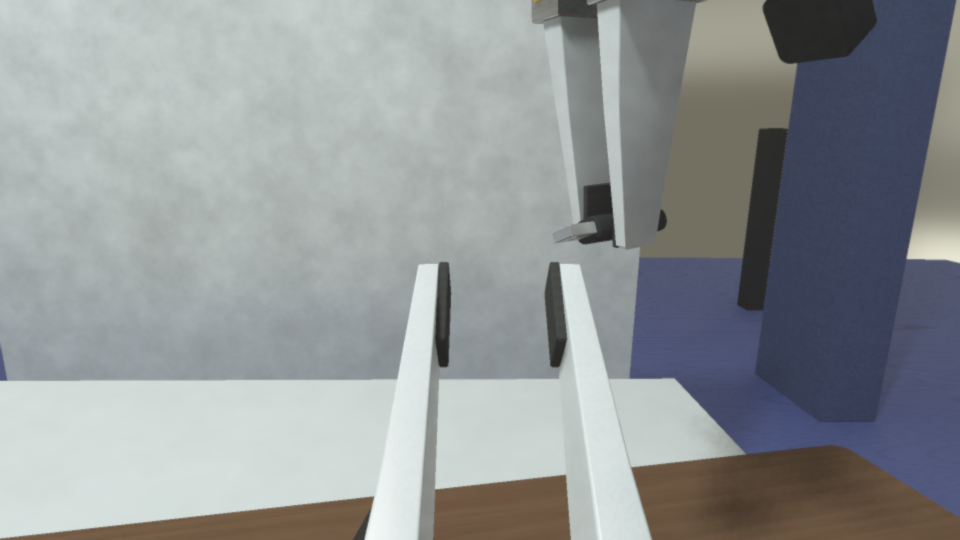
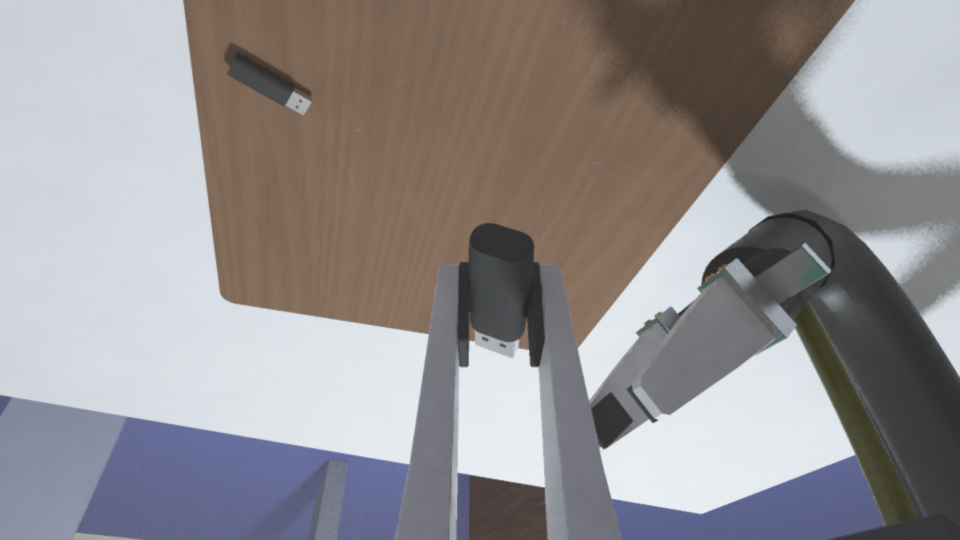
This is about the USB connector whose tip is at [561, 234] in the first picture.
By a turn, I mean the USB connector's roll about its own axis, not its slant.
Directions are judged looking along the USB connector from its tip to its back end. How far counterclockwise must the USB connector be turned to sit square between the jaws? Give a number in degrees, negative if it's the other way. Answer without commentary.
-23
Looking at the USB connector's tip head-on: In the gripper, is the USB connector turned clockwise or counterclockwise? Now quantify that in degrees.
23° counterclockwise
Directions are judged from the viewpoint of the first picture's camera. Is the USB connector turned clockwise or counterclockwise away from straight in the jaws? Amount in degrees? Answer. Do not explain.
23° counterclockwise
